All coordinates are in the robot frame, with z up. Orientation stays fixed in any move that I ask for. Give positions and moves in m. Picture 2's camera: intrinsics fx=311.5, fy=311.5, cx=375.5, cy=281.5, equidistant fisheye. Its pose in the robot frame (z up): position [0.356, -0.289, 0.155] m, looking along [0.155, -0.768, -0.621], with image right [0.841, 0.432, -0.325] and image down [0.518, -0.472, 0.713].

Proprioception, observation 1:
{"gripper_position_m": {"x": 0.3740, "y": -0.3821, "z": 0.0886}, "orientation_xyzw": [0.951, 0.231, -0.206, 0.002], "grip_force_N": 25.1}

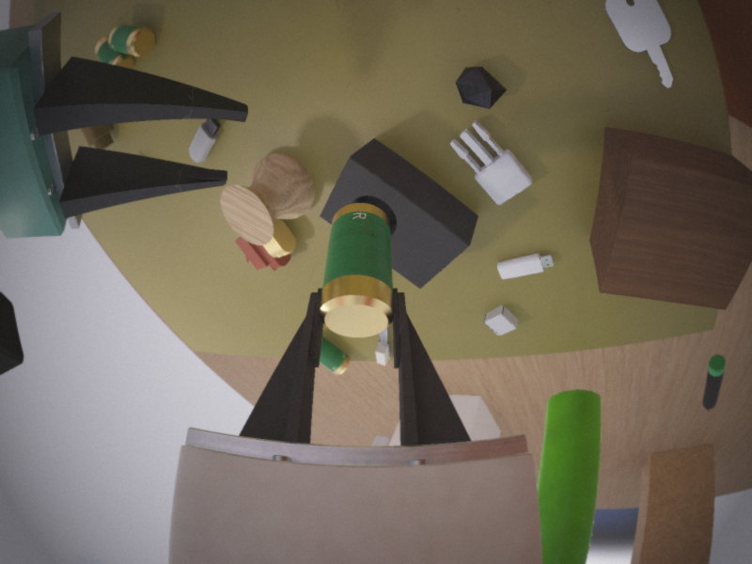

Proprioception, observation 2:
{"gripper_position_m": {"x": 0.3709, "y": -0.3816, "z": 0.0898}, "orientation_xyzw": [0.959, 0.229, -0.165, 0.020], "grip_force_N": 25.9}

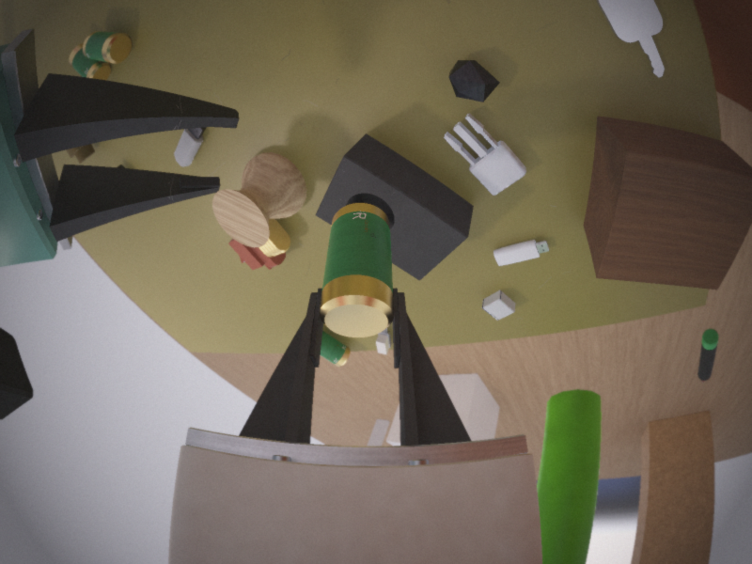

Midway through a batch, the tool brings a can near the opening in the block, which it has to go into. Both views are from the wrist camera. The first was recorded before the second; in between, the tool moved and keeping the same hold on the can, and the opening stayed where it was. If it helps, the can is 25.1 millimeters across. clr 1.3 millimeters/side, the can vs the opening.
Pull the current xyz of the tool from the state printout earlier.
{"x": 0.3709, "y": -0.3816, "z": 0.0898}
